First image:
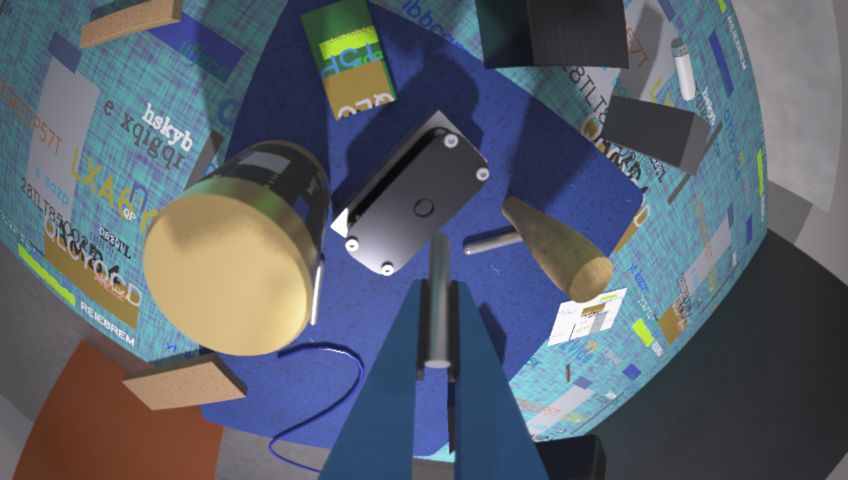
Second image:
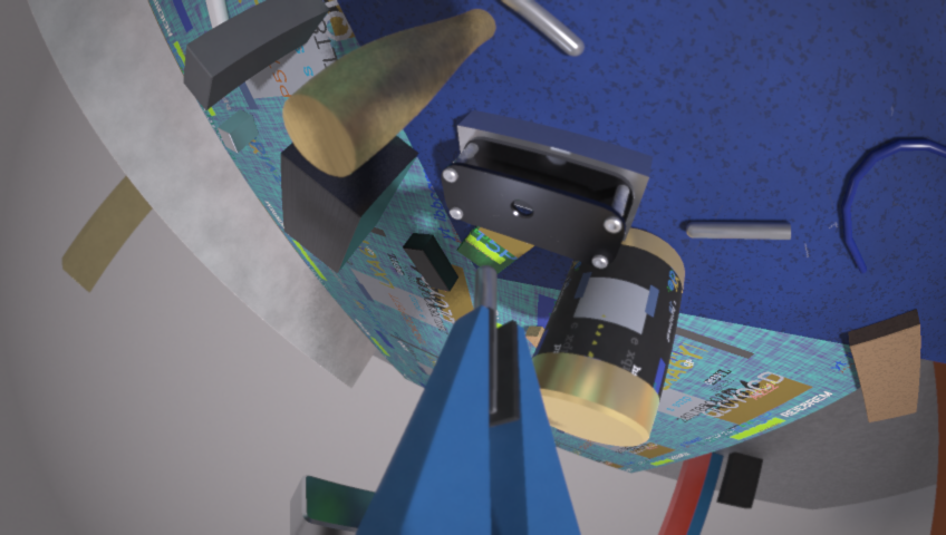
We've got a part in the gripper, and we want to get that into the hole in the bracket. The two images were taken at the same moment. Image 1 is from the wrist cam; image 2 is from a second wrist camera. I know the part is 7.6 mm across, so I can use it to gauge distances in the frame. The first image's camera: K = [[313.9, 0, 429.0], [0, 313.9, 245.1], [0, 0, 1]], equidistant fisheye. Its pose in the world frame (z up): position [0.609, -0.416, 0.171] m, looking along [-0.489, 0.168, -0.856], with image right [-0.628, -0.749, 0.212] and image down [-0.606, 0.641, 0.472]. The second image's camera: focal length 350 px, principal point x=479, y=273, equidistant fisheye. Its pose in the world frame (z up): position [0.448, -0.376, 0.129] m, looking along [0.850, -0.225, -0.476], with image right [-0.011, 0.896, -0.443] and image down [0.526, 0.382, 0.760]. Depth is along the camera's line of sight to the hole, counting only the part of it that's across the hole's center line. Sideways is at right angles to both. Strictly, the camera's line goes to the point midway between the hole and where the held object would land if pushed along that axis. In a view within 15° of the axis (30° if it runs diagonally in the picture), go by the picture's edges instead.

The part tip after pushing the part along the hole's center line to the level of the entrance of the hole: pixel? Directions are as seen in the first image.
x=424, y=205
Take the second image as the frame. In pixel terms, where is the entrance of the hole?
x=522, y=209
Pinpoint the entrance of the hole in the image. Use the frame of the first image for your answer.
x=424, y=208
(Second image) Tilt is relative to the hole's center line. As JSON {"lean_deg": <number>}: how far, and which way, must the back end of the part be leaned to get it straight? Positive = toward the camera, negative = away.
{"lean_deg": -14}
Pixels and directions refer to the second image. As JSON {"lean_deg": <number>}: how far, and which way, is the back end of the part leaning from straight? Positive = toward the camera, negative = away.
{"lean_deg": 14}
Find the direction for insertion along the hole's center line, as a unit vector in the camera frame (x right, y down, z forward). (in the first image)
[-0.21, -0.47, 0.86]
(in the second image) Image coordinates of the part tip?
x=486, y=267
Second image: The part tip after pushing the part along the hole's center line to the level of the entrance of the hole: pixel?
x=519, y=210
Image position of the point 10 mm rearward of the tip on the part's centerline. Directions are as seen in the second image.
x=485, y=290
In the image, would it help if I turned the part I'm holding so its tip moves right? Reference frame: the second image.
Yes
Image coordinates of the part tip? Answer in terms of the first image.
x=439, y=234
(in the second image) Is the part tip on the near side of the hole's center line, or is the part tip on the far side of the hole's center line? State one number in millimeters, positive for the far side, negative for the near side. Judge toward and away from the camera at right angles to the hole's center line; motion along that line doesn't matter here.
1.3
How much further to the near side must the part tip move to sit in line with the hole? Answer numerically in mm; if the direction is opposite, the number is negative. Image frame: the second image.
1.3
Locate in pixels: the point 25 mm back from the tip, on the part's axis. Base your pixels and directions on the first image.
x=439, y=290
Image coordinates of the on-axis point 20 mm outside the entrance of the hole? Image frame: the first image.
x=433, y=226
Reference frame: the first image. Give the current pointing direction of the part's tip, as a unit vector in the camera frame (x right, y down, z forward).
[0.03, -0.77, 0.64]
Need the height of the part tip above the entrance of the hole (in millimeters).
30.4
